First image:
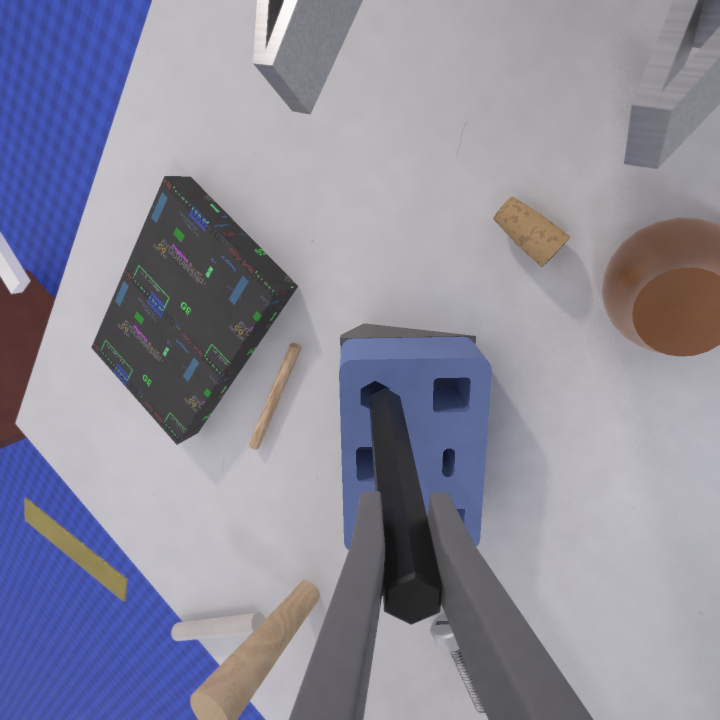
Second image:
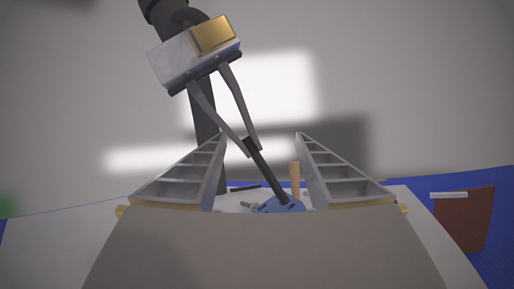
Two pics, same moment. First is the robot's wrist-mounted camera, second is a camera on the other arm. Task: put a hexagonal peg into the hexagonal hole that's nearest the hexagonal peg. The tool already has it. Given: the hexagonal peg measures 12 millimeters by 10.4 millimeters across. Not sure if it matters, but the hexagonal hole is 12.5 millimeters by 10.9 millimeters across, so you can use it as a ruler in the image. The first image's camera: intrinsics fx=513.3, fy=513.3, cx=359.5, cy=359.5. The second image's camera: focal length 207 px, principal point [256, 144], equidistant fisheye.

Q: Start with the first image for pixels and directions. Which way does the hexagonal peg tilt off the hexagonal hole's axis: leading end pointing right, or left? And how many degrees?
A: 0°
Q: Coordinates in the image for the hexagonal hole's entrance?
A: [375, 396]
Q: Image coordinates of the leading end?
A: [384, 403]
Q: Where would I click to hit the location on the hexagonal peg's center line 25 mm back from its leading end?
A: [389, 435]
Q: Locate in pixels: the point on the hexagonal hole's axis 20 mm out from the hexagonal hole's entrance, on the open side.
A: [377, 419]
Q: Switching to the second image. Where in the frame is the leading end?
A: [285, 202]
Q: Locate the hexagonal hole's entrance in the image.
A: [290, 206]
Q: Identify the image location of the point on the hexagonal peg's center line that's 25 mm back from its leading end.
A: [275, 186]
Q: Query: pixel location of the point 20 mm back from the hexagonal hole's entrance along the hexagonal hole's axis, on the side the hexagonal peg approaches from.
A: [282, 193]
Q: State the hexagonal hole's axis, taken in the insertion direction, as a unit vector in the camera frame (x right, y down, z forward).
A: [0.52, 0.85, 0.09]
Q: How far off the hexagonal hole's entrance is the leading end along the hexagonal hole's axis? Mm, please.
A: 8.1 mm
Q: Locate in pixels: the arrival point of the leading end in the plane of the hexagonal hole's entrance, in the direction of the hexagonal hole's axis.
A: [289, 207]
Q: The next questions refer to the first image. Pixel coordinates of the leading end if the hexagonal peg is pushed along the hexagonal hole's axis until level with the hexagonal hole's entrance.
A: [383, 394]
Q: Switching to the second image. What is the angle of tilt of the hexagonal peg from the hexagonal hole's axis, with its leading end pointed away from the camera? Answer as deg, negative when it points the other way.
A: 0
